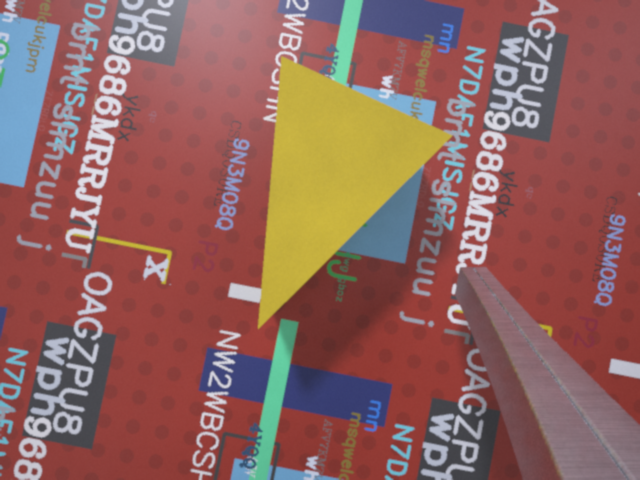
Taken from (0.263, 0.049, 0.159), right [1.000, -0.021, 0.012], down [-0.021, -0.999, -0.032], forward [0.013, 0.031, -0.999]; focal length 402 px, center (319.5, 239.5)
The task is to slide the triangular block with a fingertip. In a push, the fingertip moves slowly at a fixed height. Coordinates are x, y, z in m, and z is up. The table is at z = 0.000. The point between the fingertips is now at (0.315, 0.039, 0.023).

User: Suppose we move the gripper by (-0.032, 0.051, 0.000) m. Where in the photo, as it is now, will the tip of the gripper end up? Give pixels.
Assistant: (370, 132)

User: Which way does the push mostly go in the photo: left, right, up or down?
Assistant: up

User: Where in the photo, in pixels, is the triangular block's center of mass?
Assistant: (328, 183)

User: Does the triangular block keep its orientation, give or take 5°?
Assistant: No
